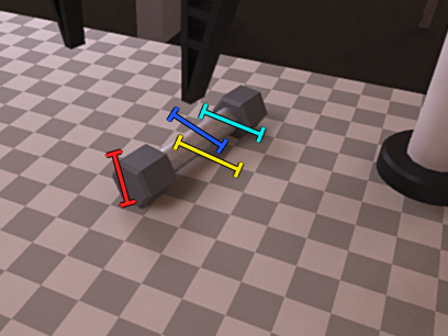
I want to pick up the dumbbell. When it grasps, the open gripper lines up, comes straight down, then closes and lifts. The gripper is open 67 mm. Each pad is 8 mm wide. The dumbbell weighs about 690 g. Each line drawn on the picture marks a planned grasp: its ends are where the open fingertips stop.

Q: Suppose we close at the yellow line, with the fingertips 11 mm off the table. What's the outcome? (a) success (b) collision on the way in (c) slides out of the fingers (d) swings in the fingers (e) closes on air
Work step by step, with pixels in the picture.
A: Open fingertips: (177, 142) and (238, 169)
Way in: clear.
The fingers overlap it by 21 mm from their tips.
Width at the pads: 23 mm
Once gripped, the pads press on it head-on.
Weight: about 690 g
Center of mass: (196, 141), 2 mm horizontally from the middle of where it's gripped
The pads can hold that.
Answer: a
